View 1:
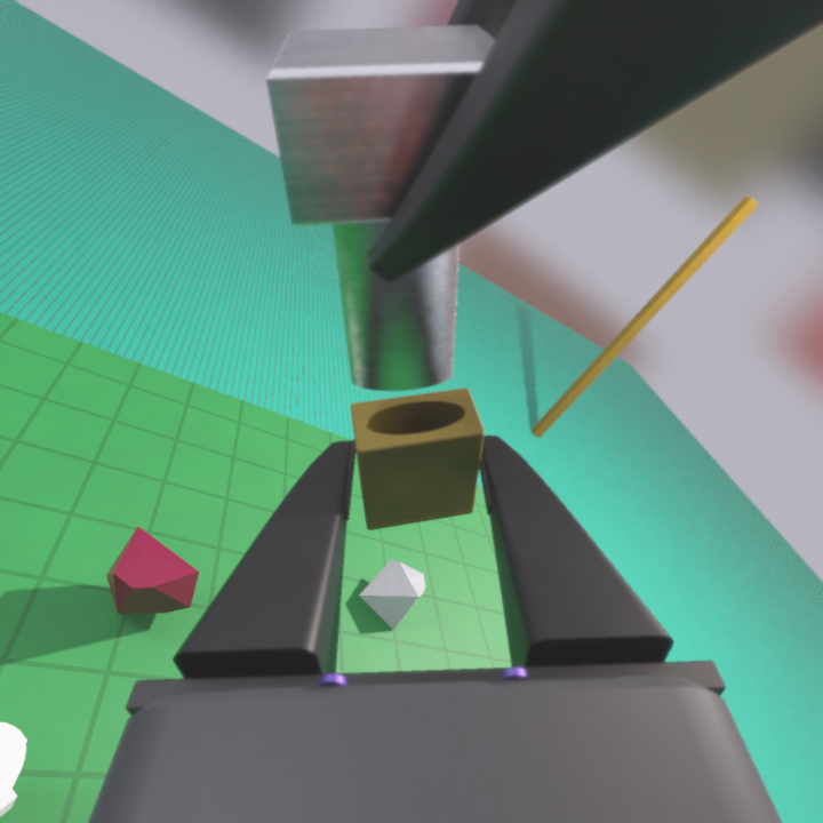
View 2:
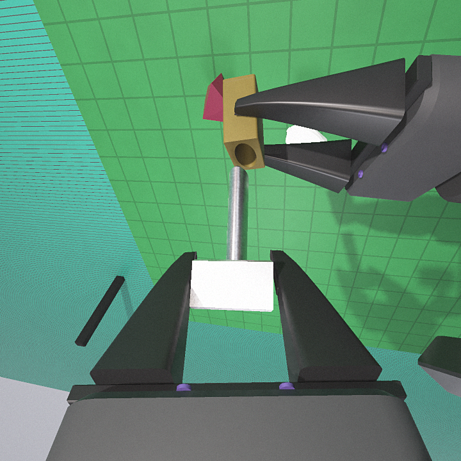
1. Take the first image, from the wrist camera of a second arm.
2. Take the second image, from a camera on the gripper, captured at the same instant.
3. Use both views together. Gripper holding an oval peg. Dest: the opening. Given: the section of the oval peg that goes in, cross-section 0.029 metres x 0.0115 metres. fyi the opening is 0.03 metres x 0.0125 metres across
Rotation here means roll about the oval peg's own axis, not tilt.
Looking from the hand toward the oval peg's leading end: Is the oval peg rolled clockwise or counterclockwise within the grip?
Counterclockwise
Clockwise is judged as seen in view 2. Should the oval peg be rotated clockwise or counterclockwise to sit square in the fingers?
Clockwise
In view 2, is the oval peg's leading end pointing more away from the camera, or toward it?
Away
